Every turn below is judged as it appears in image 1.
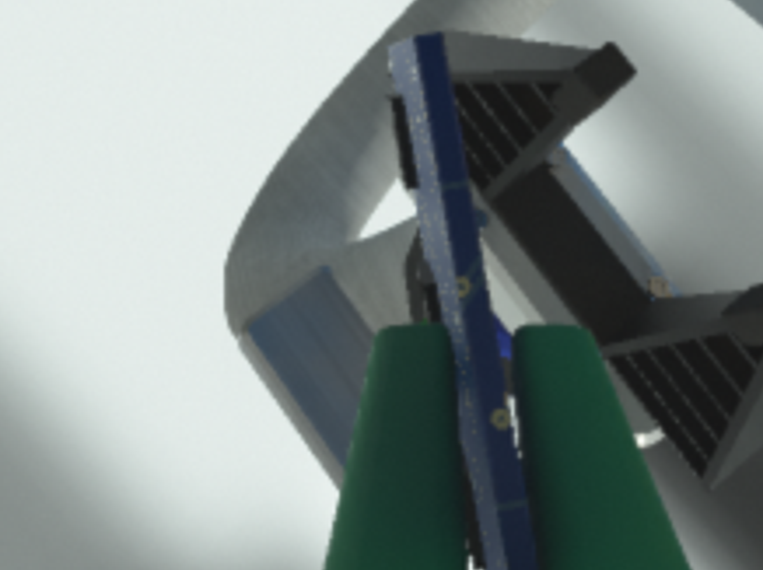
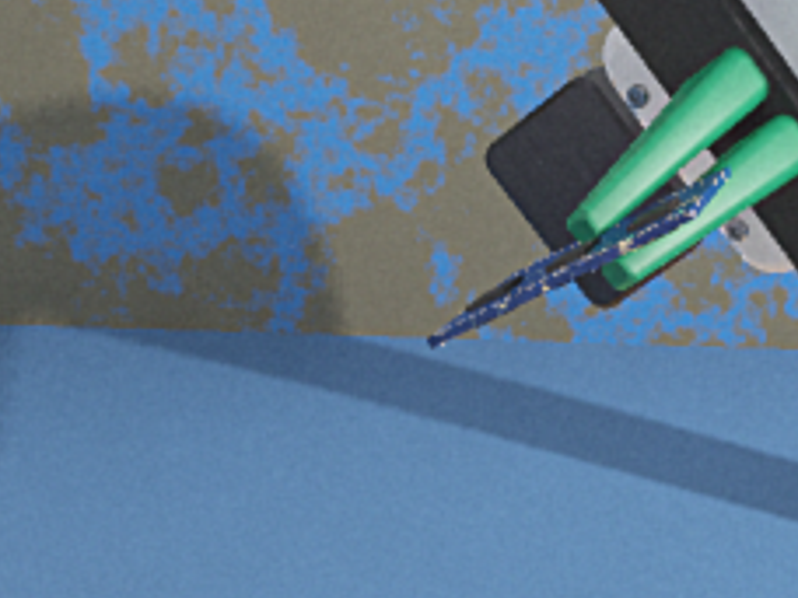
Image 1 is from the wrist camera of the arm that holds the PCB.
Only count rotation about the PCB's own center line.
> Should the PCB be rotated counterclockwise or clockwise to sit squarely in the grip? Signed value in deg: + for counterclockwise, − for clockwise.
-10
